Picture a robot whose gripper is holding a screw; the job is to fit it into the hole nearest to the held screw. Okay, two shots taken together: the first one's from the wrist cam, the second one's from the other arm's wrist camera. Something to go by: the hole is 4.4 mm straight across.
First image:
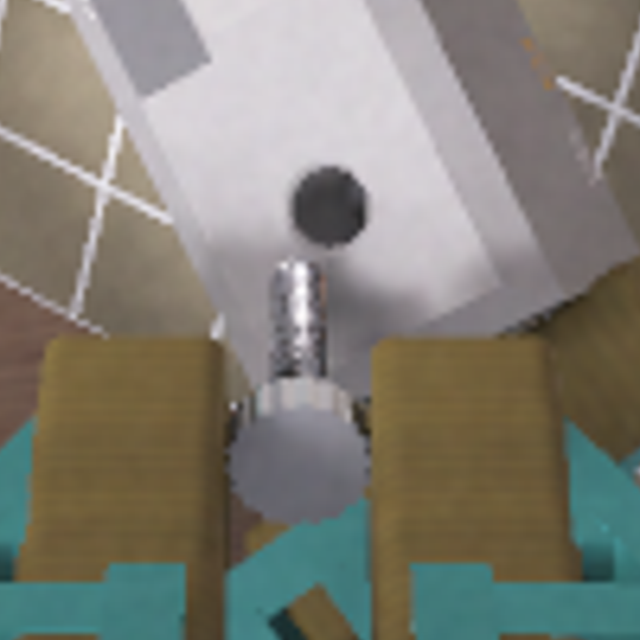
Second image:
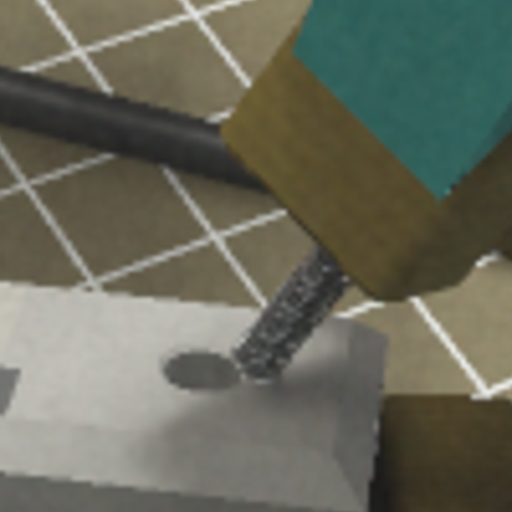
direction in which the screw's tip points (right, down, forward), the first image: [0.03, -0.56, 0.83]
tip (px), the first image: [299, 280]
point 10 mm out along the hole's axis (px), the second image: [212, 210]
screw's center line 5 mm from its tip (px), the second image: [303, 301]
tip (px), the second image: [251, 366]
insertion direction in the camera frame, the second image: [-0.01, 0.80, 0.60]
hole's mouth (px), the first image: [328, 207]
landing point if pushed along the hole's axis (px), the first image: [311, 277]
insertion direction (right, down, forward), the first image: [0.35, -0.15, 0.92]
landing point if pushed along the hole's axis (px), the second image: [249, 397]
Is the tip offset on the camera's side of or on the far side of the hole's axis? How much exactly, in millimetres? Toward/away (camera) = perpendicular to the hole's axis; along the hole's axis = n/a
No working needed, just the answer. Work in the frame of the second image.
camera's side, 3 mm
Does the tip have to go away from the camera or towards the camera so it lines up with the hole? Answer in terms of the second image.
away
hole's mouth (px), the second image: [202, 367]
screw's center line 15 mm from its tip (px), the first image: [299, 435]
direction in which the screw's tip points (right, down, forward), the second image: [-0.52, 0.66, 0.54]
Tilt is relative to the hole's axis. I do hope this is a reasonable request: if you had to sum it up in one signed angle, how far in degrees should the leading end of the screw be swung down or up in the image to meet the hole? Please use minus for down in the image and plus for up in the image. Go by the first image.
-29°
